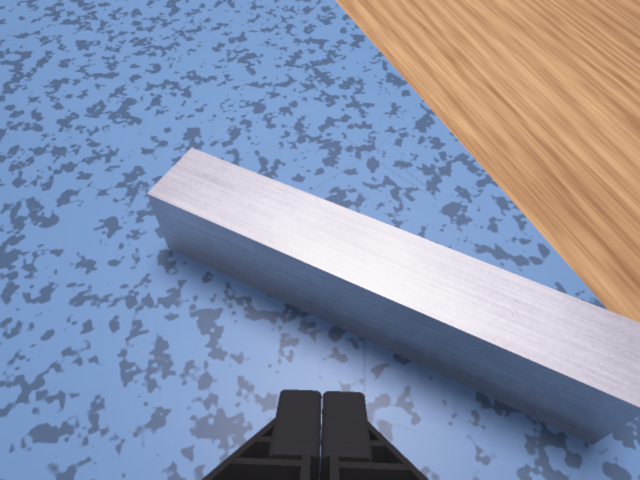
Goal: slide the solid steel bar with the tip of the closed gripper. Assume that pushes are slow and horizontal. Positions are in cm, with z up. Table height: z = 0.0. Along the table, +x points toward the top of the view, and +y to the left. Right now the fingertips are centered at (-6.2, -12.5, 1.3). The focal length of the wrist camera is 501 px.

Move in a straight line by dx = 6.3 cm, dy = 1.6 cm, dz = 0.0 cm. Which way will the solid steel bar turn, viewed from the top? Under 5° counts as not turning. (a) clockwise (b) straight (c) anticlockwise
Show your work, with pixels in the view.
The push goes from (321, 421) to (270, 220).
In the view, it goes mostly up.
The center of mass is at (373, 282).
The push's line passes left of the center of mass.
Pushing up, left of the center of mass, turns it clockwise.
Answer: a

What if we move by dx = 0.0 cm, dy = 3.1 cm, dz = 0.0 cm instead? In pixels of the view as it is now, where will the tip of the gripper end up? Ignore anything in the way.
(195, 421)
